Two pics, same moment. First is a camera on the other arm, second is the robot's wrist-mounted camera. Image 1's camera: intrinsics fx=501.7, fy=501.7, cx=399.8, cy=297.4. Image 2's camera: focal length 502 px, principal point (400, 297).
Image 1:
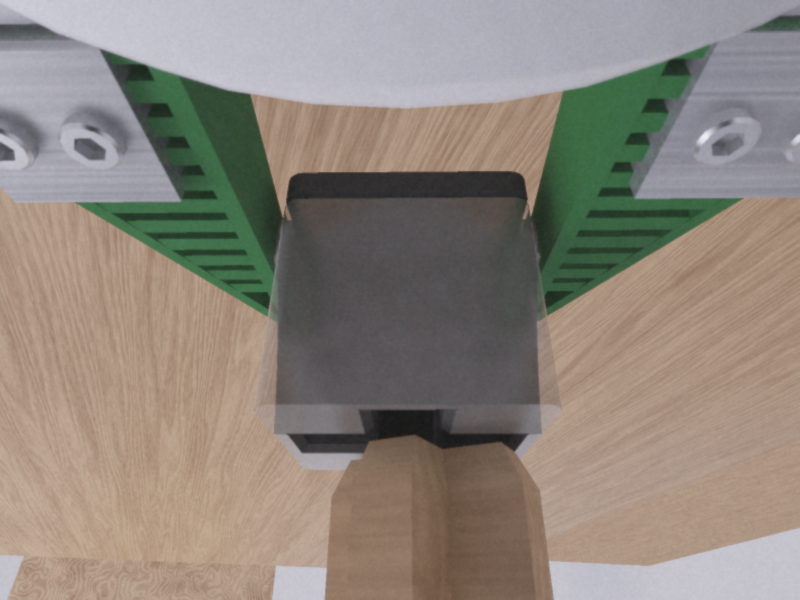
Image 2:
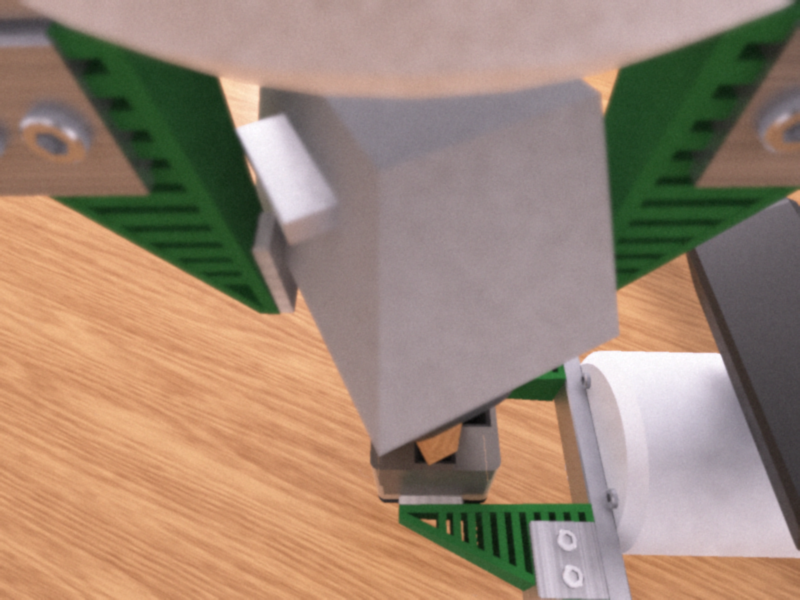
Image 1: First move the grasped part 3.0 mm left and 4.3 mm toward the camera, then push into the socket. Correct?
Not yet. Twist the grasped part 27° clockwise, as seen from its rear end. Then make that move, and push it straight in.
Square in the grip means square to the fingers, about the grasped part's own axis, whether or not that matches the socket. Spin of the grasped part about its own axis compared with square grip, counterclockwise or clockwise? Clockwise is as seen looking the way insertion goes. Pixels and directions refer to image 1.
counterclockwise
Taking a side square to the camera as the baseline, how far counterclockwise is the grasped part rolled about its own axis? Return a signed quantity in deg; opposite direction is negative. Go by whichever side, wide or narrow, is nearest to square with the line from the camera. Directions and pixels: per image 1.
+25
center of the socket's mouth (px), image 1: (407, 444)
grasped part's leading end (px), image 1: (430, 456)
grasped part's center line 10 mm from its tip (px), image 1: (432, 540)
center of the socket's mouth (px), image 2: (433, 407)
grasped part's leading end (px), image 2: (417, 418)
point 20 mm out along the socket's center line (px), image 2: (435, 371)
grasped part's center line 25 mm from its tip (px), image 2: (416, 371)
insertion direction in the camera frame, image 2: [0.03, 0.59, 0.81]
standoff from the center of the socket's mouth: 0.6 mm
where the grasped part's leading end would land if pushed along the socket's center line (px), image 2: (417, 419)
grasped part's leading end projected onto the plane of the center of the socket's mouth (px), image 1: (430, 452)
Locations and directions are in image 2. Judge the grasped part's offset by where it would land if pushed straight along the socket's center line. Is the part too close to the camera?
Yes.
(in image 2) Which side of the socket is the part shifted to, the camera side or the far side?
The camera side, 3.2 mm.
